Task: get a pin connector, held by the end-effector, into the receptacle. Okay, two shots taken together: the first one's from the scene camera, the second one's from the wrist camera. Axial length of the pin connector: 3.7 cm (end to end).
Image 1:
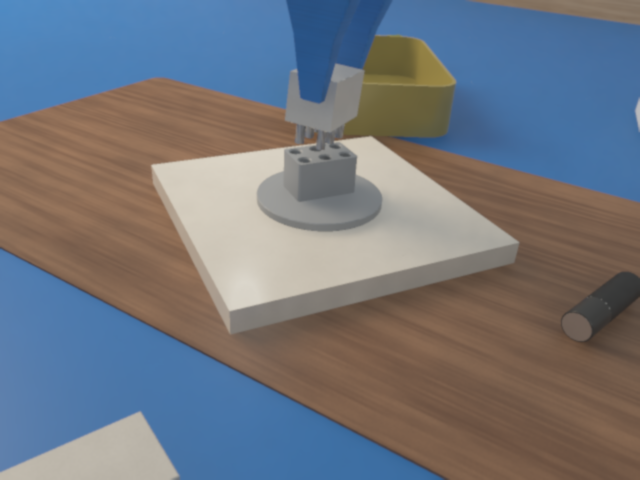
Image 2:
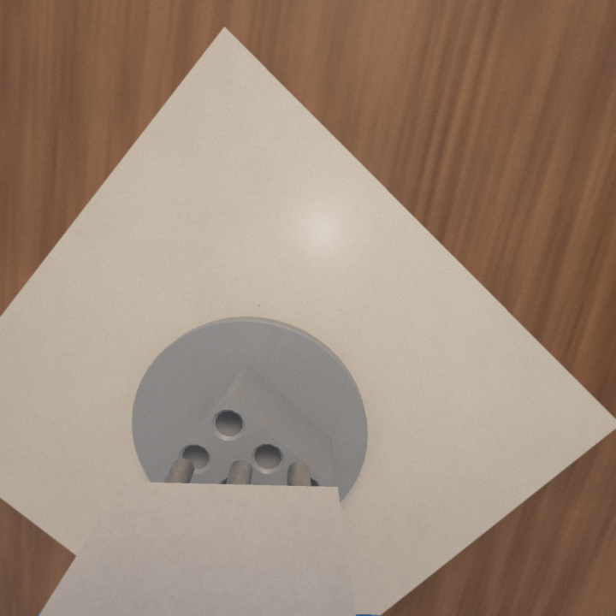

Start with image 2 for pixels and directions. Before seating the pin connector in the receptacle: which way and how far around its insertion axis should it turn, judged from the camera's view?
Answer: clockwise 40°
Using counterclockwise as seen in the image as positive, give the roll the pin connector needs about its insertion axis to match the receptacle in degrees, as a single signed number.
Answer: -40
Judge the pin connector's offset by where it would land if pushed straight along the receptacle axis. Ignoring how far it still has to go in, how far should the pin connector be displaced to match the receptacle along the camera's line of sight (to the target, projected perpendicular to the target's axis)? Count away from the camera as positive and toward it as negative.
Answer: +0.8 mm
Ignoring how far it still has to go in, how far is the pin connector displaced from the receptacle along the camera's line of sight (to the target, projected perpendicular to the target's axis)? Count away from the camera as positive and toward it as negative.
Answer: -0.8 mm
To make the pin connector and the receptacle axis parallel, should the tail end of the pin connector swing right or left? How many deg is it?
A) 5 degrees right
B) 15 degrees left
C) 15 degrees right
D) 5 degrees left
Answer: D
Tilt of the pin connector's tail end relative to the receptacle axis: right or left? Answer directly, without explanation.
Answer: Right
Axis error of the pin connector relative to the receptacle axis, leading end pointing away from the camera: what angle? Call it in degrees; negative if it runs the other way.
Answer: -2
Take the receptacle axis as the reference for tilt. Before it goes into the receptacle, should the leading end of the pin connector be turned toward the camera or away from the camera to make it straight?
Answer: away
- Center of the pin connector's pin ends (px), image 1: [319, 139]
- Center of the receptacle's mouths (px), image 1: [320, 152]
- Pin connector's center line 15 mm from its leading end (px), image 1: [323, 112]
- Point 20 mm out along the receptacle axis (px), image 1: [322, 117]
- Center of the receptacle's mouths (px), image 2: [250, 475]
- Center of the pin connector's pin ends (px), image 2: [241, 493]
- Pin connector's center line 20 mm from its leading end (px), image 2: [223, 585]
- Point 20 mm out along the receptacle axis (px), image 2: [229, 546]
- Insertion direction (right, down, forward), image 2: [0.04, -0.20, 0.98]
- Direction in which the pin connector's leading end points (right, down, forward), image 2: [-0.02, -0.26, 0.97]
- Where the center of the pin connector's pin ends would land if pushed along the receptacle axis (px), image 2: [248, 471]
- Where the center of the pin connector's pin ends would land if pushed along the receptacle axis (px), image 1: [318, 152]
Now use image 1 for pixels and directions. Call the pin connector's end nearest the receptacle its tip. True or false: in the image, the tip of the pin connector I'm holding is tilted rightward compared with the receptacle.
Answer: False
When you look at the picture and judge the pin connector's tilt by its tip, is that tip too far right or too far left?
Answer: The tip is too far left.
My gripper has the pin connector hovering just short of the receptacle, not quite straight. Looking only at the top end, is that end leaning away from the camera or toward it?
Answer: Away from the camera.
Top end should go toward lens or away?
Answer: toward
